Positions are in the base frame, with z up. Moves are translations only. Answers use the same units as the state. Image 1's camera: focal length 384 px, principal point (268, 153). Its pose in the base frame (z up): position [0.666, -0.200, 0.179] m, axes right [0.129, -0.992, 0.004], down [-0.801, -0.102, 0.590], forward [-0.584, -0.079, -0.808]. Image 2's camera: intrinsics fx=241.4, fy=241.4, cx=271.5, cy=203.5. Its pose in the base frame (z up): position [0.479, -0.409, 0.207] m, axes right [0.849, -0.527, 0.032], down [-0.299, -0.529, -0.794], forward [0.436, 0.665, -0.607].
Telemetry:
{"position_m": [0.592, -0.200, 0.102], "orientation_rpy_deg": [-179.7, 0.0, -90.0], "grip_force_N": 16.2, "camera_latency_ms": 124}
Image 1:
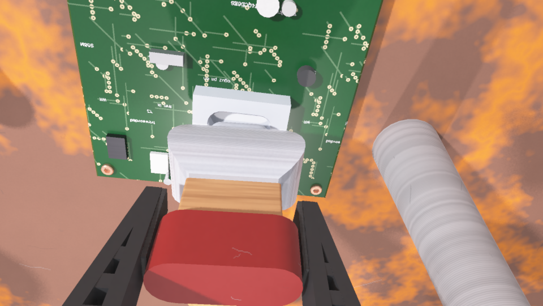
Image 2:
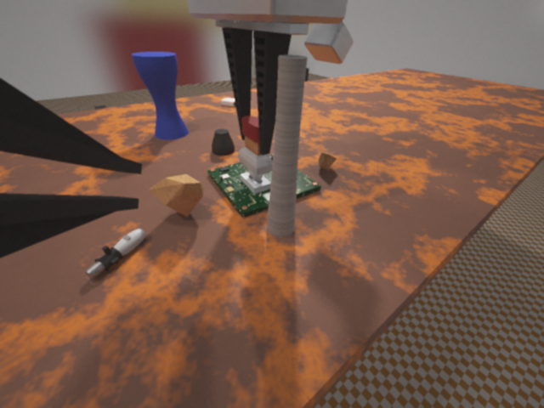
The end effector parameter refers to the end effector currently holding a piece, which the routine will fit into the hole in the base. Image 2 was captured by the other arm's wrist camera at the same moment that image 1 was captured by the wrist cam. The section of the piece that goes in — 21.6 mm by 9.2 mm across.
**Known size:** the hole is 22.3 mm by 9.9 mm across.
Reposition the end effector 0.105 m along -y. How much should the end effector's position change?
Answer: [0.000, -0.105, 0.000]
